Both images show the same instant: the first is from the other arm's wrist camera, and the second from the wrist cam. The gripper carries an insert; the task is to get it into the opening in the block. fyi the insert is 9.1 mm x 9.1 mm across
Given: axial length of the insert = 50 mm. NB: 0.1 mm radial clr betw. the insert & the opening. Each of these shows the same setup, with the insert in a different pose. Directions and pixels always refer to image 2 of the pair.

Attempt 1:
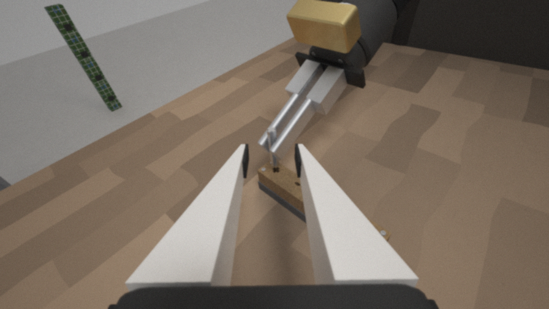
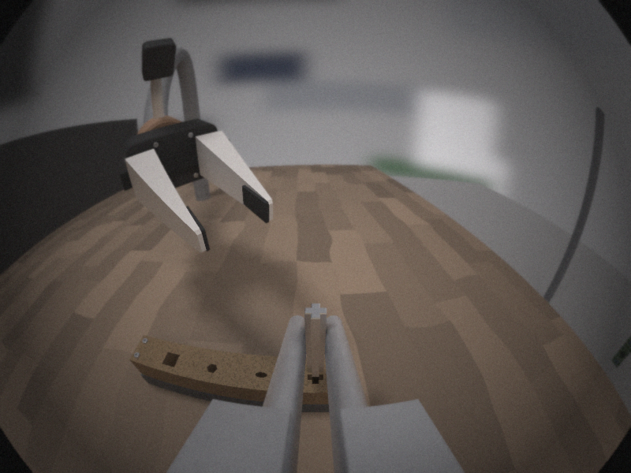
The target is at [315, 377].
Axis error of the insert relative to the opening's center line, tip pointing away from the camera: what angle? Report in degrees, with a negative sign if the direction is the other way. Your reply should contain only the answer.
0

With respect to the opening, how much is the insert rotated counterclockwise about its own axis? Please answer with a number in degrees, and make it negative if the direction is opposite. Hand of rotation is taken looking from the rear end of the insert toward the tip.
0

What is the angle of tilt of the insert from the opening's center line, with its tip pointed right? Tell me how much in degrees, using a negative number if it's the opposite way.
0

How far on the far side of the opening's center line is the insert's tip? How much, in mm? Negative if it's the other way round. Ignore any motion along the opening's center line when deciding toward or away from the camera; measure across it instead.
0.0

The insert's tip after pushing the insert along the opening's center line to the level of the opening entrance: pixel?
[315, 377]

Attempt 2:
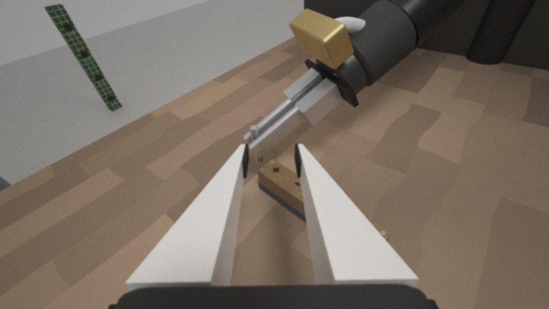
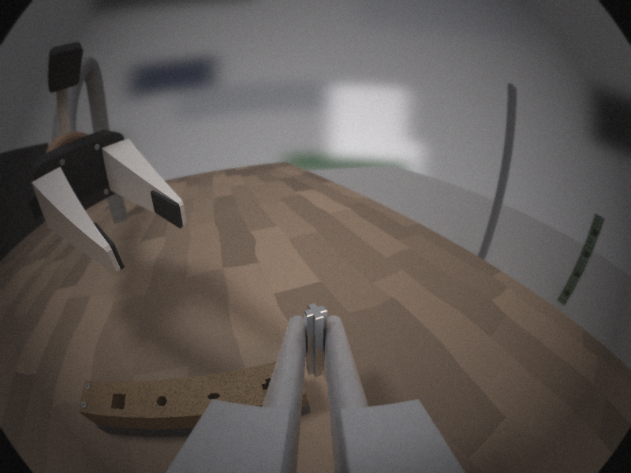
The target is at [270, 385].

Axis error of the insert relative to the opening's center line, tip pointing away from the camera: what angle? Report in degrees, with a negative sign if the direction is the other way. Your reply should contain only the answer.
0

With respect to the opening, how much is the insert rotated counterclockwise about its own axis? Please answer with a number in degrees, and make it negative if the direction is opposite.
1

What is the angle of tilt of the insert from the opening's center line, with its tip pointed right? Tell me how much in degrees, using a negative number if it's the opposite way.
0

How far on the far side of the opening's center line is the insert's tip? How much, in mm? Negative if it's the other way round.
6.0

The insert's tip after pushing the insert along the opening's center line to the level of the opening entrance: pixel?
[315, 370]

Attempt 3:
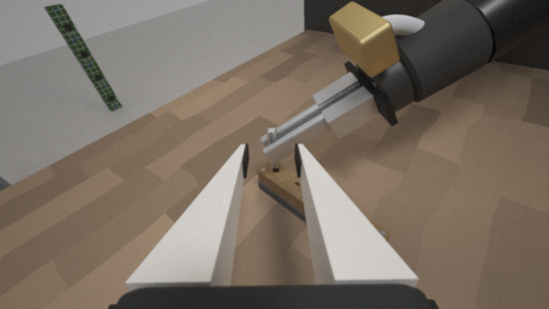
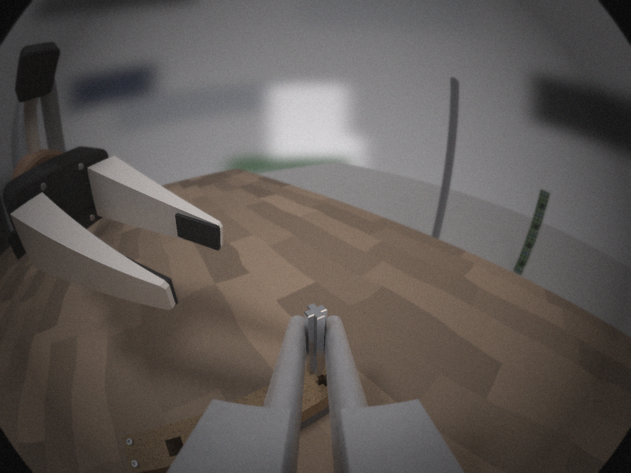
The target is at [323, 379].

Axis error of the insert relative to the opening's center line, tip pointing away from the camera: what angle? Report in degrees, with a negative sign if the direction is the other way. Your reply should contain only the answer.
0

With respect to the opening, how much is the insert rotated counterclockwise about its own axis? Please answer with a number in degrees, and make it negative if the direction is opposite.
-6

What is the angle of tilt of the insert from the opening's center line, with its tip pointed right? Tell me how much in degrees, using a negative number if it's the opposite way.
0

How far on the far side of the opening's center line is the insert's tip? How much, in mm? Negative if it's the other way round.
0.2

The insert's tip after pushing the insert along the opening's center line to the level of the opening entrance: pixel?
[315, 379]

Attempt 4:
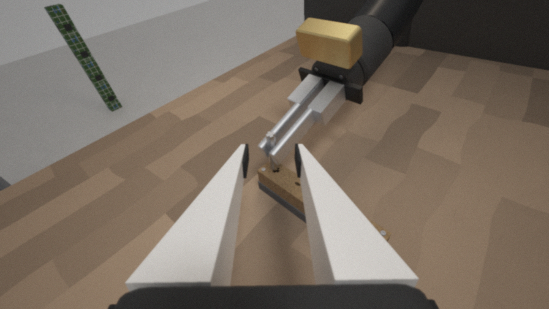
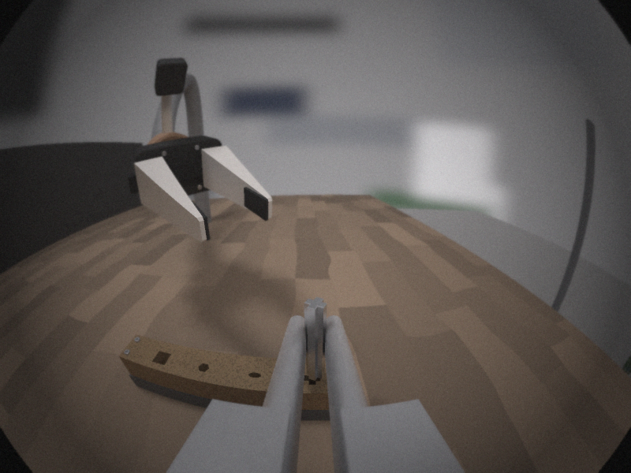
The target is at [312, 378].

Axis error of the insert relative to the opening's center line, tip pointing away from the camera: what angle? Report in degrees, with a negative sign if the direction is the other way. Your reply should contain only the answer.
0

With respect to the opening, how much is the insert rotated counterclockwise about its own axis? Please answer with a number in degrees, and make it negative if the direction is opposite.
-25

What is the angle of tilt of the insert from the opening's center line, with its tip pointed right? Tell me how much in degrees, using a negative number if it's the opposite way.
0

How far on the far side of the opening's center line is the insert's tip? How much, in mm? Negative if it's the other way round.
0.6

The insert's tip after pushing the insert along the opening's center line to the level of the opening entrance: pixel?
[315, 377]
